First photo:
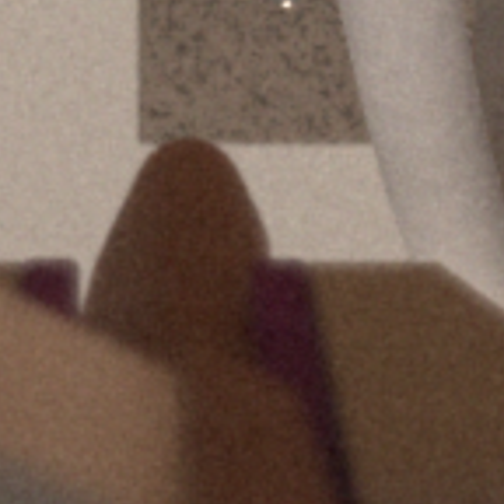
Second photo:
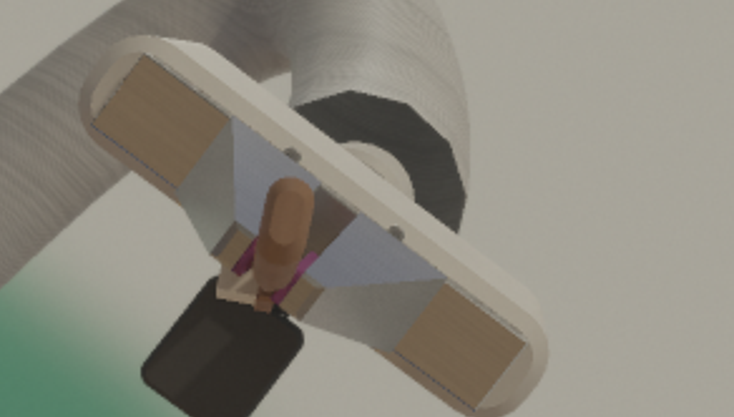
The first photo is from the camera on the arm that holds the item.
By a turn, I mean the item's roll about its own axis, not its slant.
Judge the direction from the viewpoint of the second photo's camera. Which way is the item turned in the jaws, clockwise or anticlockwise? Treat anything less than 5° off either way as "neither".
Anticlockwise
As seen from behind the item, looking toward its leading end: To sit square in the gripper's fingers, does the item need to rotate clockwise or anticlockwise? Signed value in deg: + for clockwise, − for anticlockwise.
-26
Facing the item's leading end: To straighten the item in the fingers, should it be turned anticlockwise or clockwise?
Clockwise
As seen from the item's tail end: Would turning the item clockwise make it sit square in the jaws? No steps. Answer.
No
